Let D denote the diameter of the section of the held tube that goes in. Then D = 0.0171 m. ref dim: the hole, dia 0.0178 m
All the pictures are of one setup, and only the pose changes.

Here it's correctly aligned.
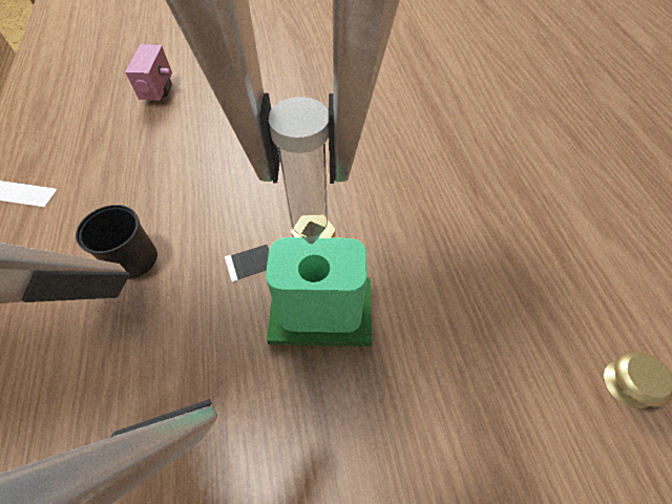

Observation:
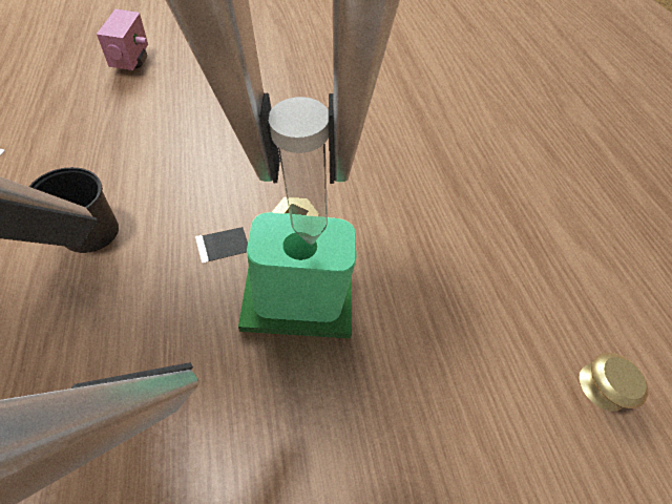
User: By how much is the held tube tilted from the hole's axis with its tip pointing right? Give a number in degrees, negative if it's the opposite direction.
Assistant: 7

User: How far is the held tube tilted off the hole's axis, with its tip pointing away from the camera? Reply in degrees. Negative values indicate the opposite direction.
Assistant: 2

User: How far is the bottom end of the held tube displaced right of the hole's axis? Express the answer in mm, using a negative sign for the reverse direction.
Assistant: 5.3
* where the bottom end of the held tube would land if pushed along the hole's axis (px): (310, 249)
